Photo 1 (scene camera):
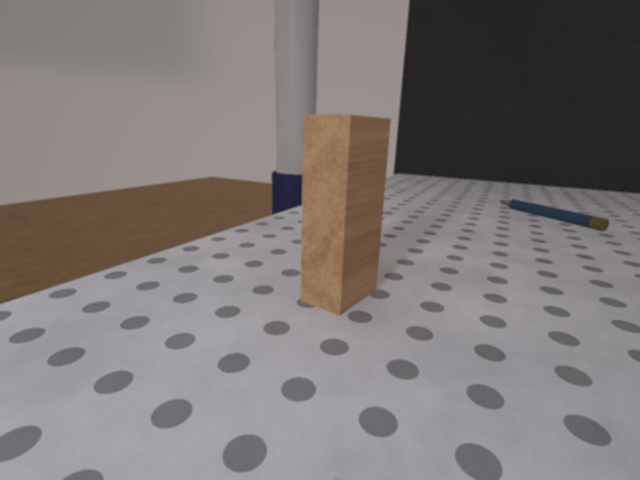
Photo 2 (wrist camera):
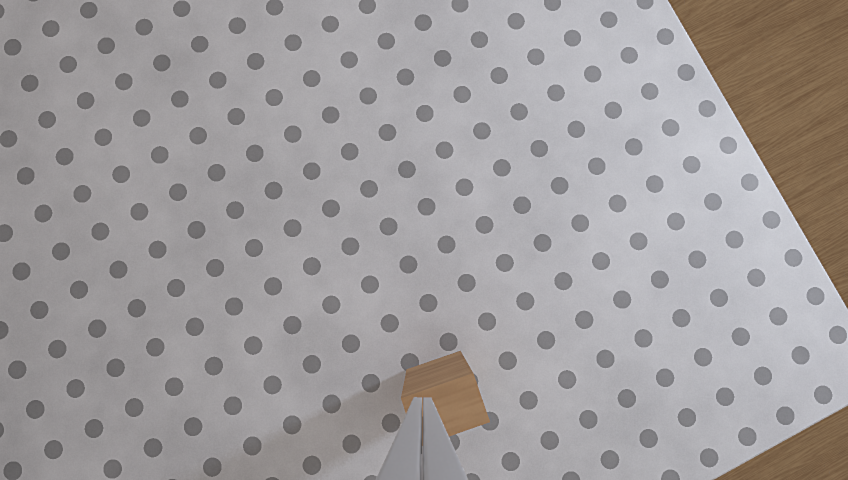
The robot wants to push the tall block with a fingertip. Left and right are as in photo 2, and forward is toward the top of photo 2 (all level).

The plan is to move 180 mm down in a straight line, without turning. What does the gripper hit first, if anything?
Nothing
